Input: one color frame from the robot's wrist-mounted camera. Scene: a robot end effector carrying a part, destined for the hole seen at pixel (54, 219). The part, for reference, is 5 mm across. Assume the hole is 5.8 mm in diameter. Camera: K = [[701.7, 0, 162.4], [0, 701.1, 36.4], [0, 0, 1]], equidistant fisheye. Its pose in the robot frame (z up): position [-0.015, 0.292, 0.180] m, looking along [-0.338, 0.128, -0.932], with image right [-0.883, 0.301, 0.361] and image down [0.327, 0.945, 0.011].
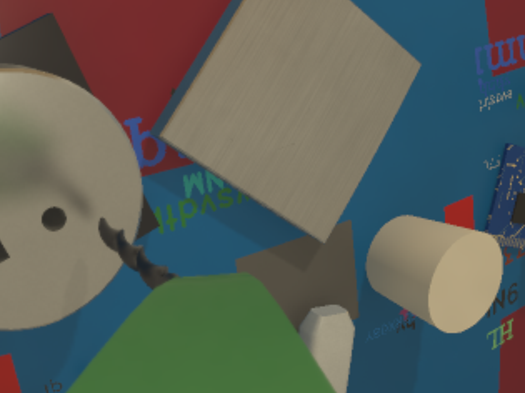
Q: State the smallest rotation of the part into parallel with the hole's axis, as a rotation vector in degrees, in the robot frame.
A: [0, 0, 0]
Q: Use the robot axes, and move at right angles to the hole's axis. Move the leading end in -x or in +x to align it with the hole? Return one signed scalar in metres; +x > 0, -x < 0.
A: 0.0088
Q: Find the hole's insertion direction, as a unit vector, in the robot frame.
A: [0.00, 0.00, -1.00]
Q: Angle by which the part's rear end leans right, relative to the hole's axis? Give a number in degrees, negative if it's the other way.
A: 0
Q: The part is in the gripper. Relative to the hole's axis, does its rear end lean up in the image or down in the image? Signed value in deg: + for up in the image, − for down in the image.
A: 0
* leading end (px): x=104, y=227
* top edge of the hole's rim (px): x=53, y=206
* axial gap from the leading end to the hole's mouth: 0.0079 m
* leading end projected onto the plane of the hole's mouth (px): x=94, y=218
